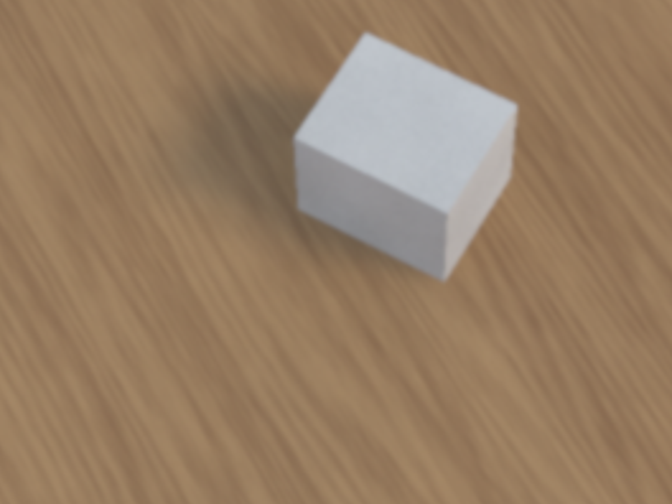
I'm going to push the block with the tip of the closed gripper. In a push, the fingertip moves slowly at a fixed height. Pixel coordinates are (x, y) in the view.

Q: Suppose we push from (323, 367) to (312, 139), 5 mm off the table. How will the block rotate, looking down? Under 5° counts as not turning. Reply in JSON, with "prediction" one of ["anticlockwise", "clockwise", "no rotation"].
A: {"prediction": "clockwise"}
